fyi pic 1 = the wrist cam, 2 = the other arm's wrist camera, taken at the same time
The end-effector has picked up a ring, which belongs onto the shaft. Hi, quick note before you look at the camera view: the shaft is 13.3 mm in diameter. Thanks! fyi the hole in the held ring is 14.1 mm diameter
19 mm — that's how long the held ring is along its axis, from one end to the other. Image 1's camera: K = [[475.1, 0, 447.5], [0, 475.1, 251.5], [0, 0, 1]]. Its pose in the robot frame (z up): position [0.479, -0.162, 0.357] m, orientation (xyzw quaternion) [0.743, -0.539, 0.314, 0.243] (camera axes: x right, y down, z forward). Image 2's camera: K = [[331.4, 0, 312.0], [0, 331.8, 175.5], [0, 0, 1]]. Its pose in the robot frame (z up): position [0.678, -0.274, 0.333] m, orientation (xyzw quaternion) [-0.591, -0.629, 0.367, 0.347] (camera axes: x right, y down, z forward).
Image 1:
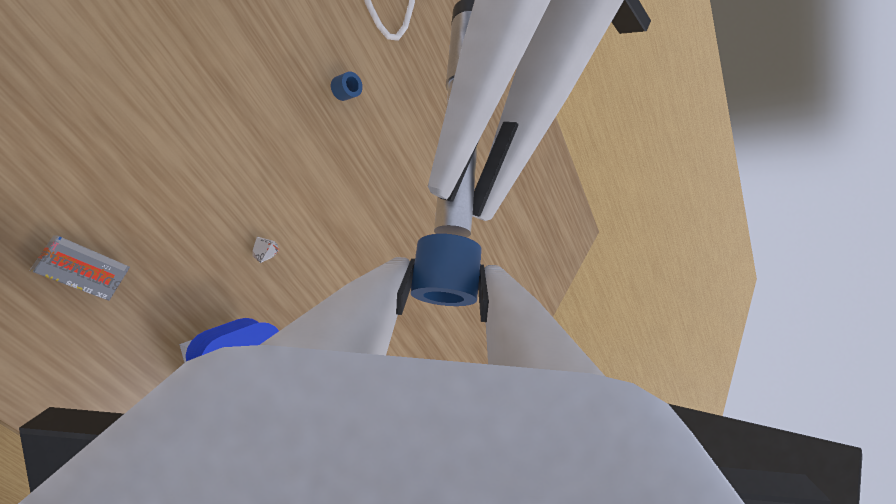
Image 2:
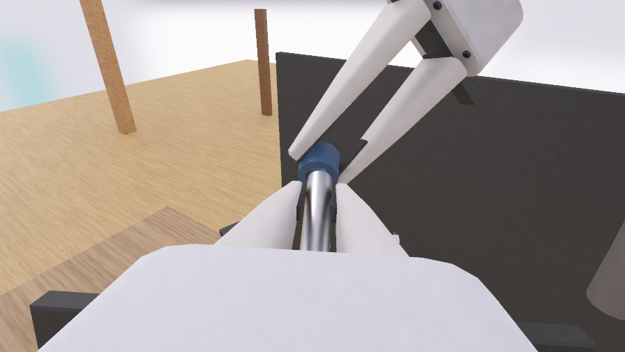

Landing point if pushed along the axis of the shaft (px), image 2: (317, 182)
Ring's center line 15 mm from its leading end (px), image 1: (444, 286)
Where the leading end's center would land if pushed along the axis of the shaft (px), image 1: (450, 234)
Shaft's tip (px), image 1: (452, 232)
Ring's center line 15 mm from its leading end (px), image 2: (319, 161)
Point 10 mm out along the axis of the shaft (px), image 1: (450, 259)
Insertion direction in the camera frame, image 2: [-0.06, 0.64, -0.77]
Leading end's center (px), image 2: (317, 177)
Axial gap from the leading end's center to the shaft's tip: 0.0045 m
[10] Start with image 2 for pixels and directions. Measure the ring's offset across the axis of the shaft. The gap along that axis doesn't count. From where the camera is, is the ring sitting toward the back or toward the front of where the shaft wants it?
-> back
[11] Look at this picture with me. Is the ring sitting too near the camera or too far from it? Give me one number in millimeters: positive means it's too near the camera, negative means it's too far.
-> -1.9 mm
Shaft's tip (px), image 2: (319, 180)
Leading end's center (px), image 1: (449, 246)
